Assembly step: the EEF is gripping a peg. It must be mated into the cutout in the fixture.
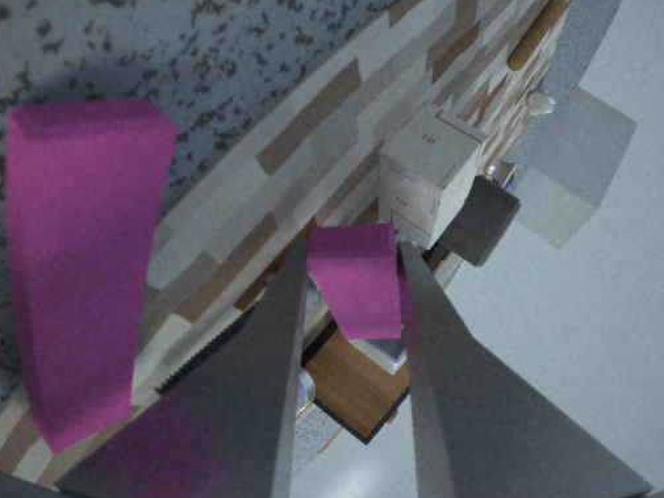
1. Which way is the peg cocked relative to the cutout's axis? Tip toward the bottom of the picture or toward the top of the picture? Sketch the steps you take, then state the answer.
Tip at (373, 328)
50 mm back along its center line: (358, 273)
If it were straight, that would be at (374, 281)
The difference has a component of 8.6 px toward the top of the picture
At about 3.51 px/mm, that's 8.6 / 3.51 = 2.5 mm
Its rear end leans asin(2.5 / 50) = 3° that way, so its tip points toward the bottom of the picture
So: down
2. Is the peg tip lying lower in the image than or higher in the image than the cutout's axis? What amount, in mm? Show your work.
Tip at (373, 328), cutout at (381, 330)
Gap along the axis ≈ 10.7 mm
Pushed straight in, it lands at (373, 335)
Its miss has a component of 4.2 px toward the bottom of the picture
Scale that way ≈ 2.44 px/mm
Offset = 4.2 / 2.44 = 1.7 mm
So: 1.7 mm lower
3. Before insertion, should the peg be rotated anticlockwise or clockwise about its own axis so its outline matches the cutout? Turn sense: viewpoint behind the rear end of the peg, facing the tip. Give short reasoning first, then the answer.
Across its tip, its midline runs from (348, 329) to (397, 327)
Matched to the cutout, that would run from (354, 314) to (392, 342)
So it's rolled about 39° anticlockwise
So: clockwise
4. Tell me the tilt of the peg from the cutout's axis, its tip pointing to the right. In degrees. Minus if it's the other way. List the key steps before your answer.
Tip at (373, 328)
50 mm back along its center line: (358, 273)
If it were straight, that would be at (374, 281)
The difference has a component of 15.8 px to the left
At about 3.77 px/mm, that's 15.8 / 3.77 = 4.2 mm
Its rear end leans asin(4.2 / 50) = 5° that way, so its tip points to the right
So: 5
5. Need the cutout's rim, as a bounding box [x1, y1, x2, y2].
[349, 302, 413, 359]
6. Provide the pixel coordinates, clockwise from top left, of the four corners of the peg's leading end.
(348, 321), (397, 319), (398, 335), (348, 337)
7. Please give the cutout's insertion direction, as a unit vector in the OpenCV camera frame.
[0.07, 0.48, 0.88]
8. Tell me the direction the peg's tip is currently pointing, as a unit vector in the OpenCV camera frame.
[0.15, 0.52, 0.84]
